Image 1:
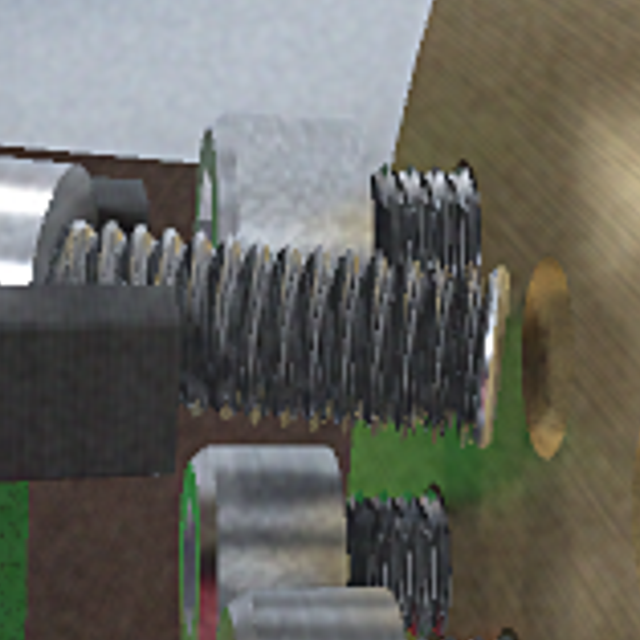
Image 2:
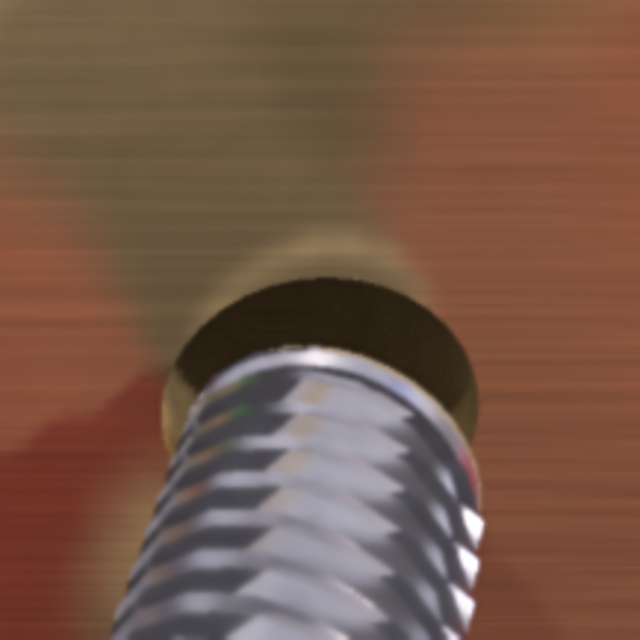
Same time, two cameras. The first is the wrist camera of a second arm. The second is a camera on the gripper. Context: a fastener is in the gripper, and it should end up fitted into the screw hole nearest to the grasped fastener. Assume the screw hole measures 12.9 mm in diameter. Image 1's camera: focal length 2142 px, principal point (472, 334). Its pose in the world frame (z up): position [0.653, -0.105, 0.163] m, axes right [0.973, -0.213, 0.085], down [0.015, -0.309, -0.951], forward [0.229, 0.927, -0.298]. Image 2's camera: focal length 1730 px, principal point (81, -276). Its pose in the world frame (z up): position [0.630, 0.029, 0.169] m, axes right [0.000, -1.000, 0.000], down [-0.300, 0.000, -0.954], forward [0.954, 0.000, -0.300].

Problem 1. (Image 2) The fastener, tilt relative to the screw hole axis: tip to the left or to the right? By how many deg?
right, 17°
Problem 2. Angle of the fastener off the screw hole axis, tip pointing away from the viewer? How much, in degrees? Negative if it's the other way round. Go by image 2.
4
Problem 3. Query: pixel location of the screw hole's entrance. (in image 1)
(546, 356)
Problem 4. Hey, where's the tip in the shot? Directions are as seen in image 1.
(499, 358)
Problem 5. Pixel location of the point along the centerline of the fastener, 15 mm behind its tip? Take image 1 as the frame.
(265, 331)
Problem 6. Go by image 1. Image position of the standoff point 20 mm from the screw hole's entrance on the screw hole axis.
(232, 352)
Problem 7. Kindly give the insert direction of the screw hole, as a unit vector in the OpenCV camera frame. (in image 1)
[0.97, 0.01, 0.23]
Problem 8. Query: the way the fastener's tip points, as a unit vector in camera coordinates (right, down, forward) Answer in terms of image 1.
[0.99, 0.11, -0.05]
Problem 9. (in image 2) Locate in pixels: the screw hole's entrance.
(320, 413)
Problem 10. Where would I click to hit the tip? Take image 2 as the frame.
(330, 469)
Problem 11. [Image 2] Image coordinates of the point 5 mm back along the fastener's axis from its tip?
(308, 561)
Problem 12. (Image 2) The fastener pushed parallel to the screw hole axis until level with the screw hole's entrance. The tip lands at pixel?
(320, 415)
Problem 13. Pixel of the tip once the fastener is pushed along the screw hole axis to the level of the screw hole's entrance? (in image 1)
(546, 358)
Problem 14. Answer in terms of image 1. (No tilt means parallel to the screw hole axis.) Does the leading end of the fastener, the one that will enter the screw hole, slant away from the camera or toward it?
toward
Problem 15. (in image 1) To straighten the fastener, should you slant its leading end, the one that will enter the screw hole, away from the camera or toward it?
away
